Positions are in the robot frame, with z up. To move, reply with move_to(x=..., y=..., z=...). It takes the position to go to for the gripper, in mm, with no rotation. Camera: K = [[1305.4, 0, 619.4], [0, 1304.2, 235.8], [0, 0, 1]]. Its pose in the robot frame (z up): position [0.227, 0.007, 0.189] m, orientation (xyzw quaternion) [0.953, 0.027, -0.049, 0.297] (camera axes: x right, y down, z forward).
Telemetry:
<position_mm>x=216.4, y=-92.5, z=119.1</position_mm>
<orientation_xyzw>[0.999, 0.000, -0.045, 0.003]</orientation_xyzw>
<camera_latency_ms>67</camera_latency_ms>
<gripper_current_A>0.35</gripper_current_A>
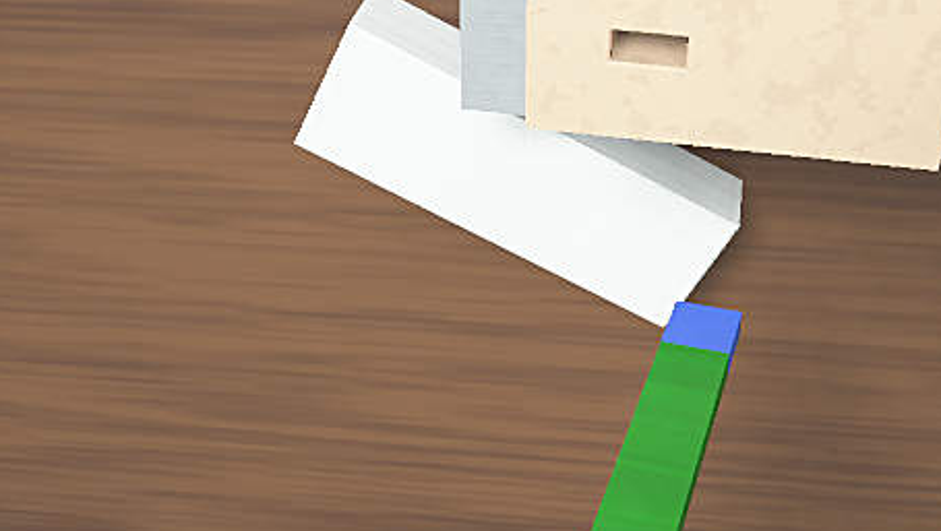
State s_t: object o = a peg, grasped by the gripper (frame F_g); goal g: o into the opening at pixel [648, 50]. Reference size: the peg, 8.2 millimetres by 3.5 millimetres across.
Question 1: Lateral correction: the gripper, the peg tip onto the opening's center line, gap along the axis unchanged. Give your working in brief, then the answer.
Now at x=216.4, y=-92.5, z=119.1
Move by x=-8.9, y=33.4, z=0.0
x: 216.4 - 8.9 = 207.5
y: -92.5 + 33.4 = -59.1
z: 119.1 + 0.0 = 119.1
So: move_to(x=207.5, y=-59.1, z=119.1)
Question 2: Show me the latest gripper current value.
0.35 A
